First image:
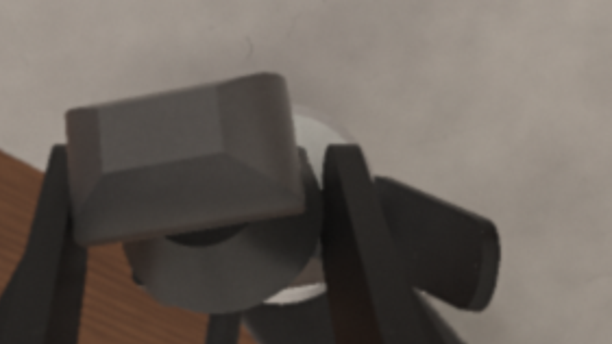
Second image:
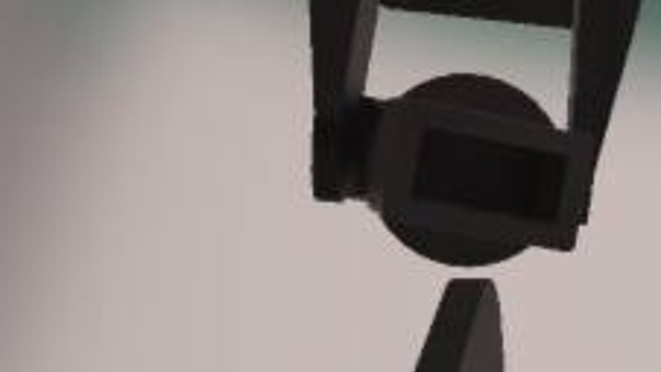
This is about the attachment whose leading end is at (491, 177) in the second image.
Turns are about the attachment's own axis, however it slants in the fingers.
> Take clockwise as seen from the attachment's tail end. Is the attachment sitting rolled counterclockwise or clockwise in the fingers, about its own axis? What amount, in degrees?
6° counterclockwise
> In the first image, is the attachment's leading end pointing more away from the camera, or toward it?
Away
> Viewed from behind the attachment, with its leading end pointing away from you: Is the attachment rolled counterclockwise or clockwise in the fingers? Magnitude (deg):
6° counterclockwise
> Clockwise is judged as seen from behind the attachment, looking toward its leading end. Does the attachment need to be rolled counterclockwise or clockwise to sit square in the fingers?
Clockwise
